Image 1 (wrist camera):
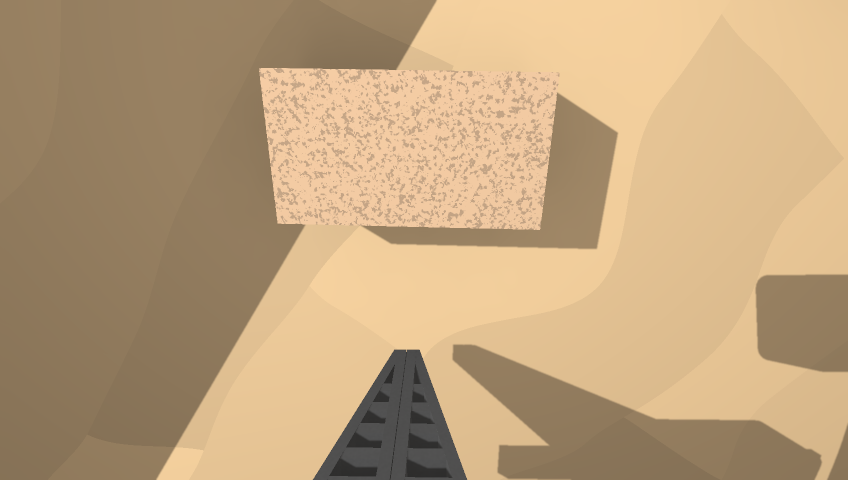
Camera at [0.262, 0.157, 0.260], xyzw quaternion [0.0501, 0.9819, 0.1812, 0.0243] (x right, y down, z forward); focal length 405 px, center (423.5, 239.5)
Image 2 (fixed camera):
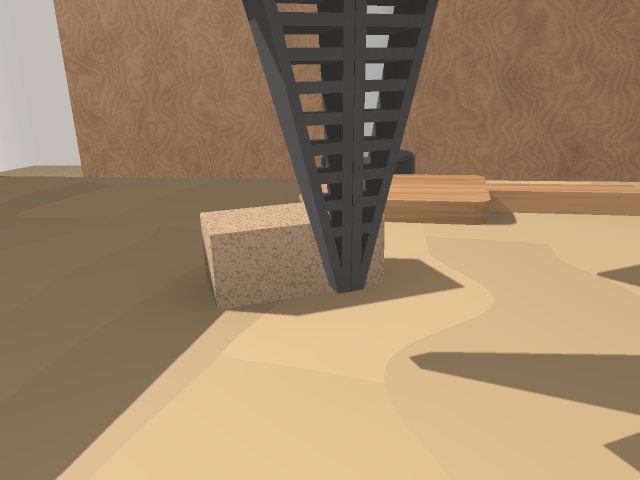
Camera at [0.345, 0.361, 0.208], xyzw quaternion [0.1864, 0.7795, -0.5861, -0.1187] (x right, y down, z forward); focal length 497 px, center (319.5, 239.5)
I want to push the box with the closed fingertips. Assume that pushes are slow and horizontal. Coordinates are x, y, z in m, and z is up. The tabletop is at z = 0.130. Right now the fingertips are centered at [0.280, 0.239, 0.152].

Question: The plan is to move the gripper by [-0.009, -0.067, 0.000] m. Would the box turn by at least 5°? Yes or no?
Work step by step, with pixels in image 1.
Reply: The push goes from [407, 358] to [410, 146].
In image 1, it goes mostly up.
The center of mass is at [411, 145]. Projected to the push's height, it's at [409, 149].
The push's line passes through the center of mass.
Pushing up, through the center of mass, slides it with almost no turn.
Answer: No
